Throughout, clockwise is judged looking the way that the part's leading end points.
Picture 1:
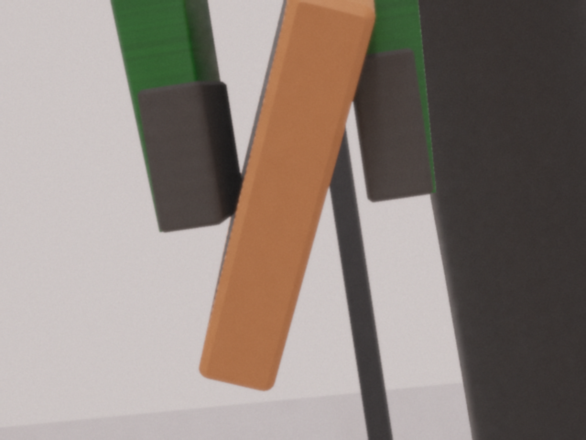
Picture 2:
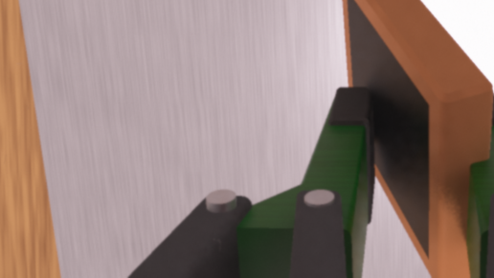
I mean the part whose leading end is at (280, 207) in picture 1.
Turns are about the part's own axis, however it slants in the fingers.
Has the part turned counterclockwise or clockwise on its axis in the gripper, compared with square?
counterclockwise
